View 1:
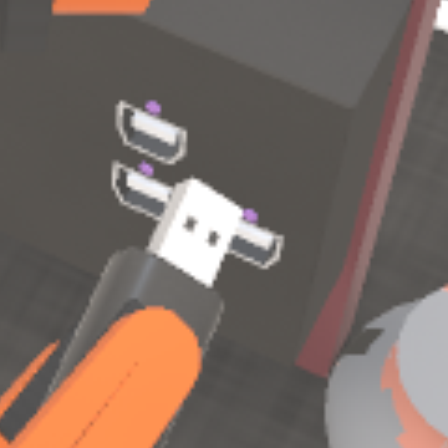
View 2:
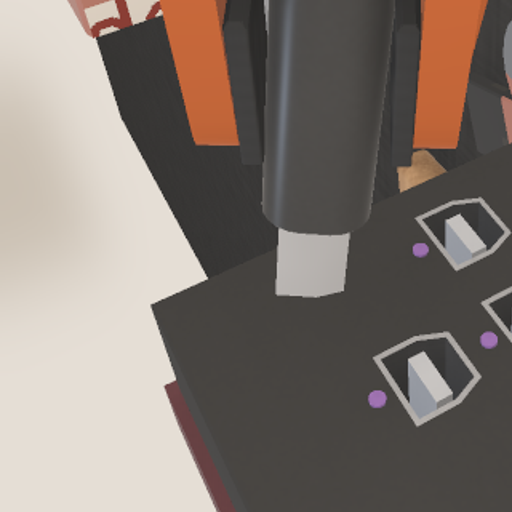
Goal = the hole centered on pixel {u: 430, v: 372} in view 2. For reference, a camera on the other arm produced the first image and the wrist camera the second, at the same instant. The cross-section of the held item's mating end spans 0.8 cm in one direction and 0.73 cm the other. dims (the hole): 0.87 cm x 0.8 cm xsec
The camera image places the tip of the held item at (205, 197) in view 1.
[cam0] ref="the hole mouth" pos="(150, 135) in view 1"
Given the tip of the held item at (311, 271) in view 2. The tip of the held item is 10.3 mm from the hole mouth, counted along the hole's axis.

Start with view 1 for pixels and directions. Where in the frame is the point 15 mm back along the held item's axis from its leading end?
(159, 298)
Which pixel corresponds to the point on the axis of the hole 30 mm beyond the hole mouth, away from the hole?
(48, 305)
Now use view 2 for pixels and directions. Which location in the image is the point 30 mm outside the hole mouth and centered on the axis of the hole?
(427, 196)
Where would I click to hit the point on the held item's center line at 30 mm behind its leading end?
(329, 43)
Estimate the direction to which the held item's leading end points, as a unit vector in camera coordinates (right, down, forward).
[-0.11, 0.81, 0.58]
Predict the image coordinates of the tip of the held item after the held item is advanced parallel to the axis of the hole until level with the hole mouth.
(319, 325)
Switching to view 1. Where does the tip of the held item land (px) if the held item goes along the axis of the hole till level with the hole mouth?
(238, 138)
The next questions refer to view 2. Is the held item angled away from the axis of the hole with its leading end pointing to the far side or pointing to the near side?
Near side
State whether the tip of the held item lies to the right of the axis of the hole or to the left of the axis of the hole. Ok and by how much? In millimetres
Left, 12.3 mm
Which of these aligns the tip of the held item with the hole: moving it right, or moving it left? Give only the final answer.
Right
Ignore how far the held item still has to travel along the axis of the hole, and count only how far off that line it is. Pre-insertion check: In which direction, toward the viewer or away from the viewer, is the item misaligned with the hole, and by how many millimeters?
Away from the viewer, 7.8 mm
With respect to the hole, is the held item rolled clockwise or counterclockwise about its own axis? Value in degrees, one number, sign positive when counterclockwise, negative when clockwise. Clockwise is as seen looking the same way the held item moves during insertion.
-29
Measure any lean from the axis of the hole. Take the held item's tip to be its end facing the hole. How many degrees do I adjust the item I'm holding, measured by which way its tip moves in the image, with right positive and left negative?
9°
